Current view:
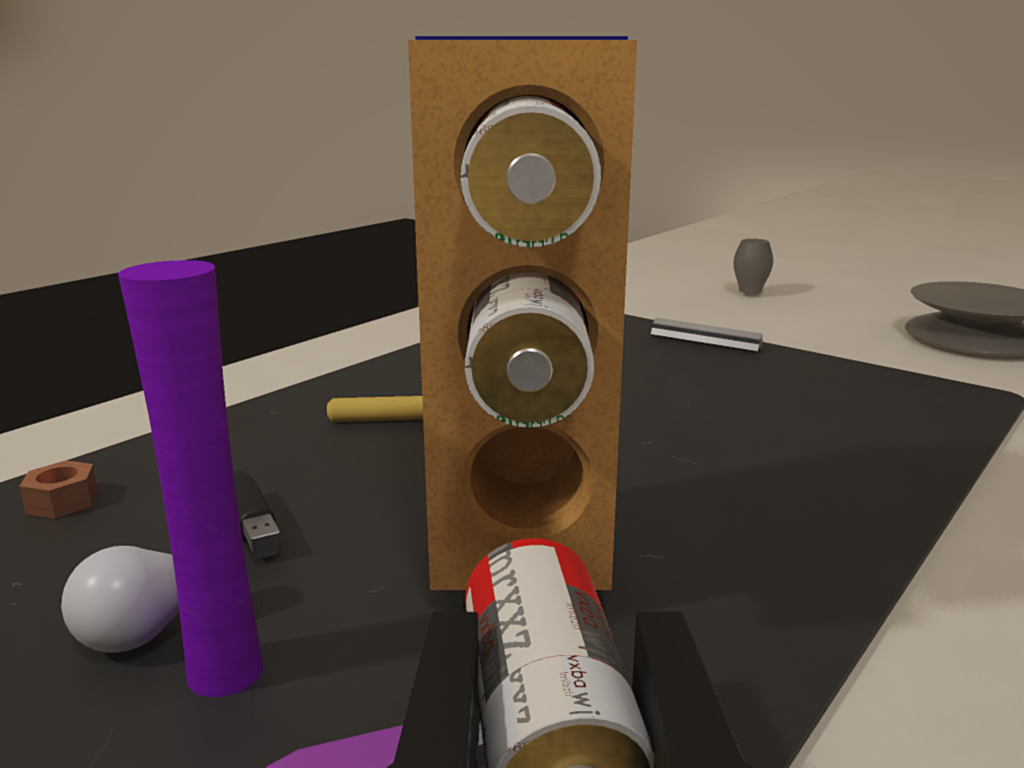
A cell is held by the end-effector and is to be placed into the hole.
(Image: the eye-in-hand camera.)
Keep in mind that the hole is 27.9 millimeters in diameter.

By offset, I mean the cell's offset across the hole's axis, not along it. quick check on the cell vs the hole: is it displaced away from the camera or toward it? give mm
away from the camera, 6 mm

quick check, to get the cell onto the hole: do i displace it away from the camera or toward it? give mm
toward the camera, 6 mm

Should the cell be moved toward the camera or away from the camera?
toward the camera

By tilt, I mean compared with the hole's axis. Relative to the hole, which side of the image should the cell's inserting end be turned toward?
Right
